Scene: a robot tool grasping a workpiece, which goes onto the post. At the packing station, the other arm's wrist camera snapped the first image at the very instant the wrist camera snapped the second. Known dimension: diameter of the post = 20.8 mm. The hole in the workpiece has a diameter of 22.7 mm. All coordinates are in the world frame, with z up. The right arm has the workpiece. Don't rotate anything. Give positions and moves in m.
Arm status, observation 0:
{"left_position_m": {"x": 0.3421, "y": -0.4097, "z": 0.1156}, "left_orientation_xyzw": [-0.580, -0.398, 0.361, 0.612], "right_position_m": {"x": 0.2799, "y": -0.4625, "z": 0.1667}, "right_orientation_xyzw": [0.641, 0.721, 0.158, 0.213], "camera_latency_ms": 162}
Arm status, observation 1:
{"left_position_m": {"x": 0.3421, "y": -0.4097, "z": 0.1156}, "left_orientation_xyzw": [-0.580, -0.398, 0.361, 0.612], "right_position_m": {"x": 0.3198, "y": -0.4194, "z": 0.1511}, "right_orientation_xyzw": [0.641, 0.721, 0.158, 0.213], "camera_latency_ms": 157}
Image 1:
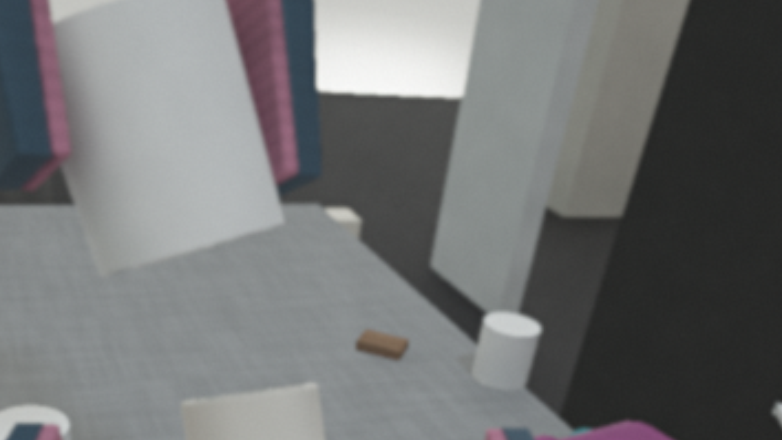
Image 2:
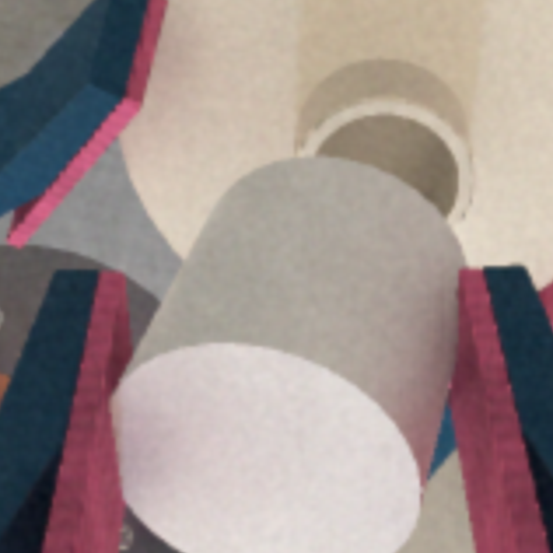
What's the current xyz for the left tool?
{"x": 0.3421, "y": -0.4097, "z": 0.1156}
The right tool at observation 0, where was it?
{"x": 0.2799, "y": -0.4625, "z": 0.1667}
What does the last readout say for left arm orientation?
[-0.580, -0.398, 0.361, 0.612]
